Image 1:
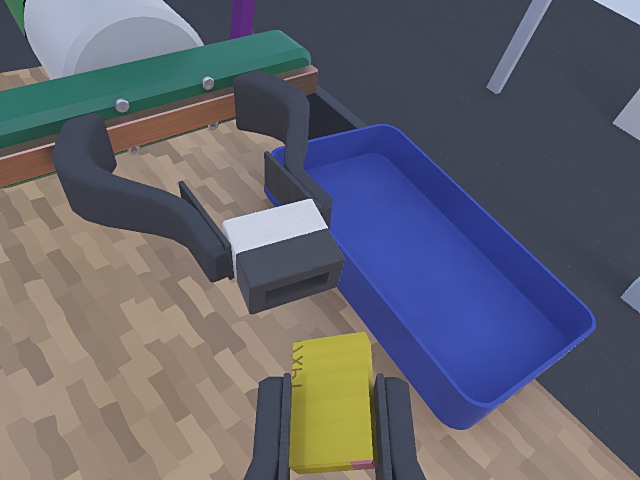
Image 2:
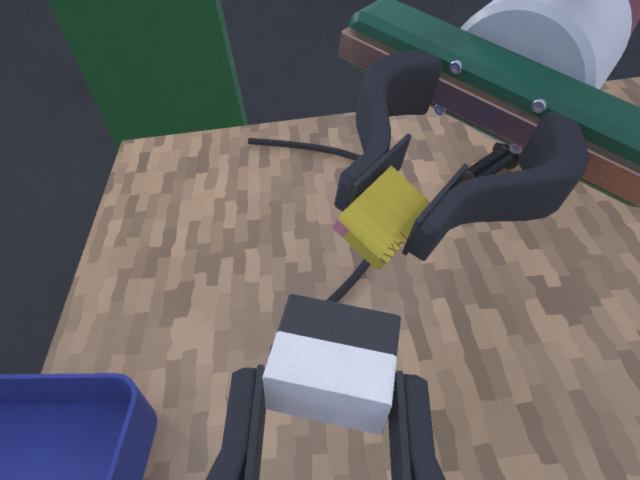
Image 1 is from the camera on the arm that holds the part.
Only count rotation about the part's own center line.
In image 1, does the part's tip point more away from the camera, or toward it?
away
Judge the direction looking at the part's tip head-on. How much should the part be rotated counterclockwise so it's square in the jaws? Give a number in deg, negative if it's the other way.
+18.4
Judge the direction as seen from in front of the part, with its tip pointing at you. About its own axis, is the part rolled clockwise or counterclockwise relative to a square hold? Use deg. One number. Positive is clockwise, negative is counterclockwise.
+18.4
